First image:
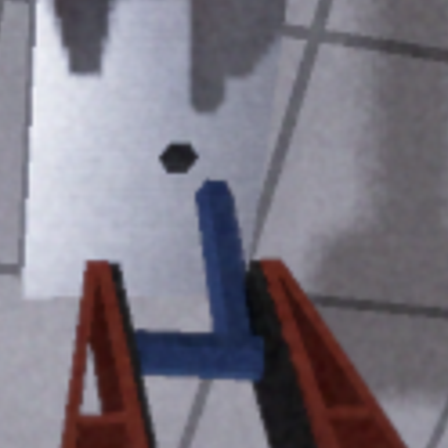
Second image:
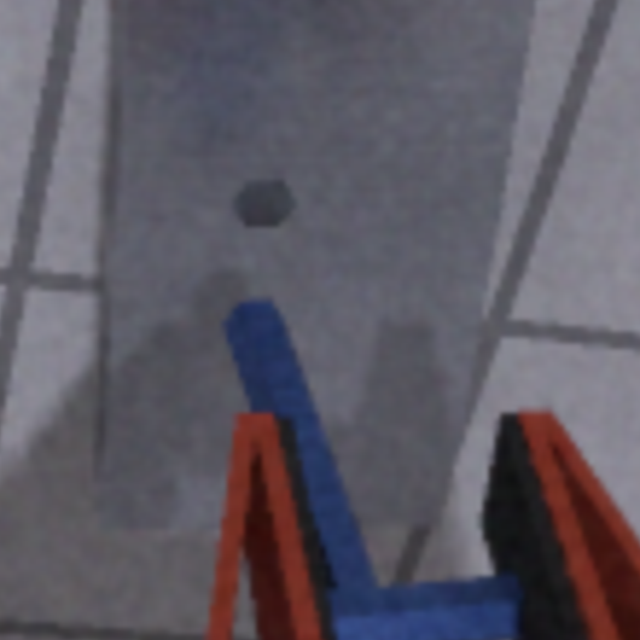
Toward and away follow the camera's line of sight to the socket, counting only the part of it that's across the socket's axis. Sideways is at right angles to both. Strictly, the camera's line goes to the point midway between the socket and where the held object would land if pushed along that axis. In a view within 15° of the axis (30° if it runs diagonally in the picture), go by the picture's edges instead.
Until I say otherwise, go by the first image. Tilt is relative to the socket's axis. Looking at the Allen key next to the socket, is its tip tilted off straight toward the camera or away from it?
Its tip is tilted off away from the camera.
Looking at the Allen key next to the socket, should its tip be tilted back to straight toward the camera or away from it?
Its tip should be tilted back toward the camera.
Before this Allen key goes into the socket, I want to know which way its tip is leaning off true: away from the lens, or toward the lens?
Away from the lens
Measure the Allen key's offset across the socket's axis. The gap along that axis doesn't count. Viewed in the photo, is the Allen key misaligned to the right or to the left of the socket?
Right
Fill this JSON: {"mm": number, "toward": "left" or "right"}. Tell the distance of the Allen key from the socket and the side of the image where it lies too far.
{"mm": 3.1, "toward": "right"}
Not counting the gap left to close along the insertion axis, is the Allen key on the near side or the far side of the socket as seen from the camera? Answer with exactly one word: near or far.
near
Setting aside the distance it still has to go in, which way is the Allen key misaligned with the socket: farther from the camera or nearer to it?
Nearer
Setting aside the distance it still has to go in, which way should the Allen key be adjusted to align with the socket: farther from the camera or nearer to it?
Farther
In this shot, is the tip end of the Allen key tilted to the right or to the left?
It's tilted to the right.
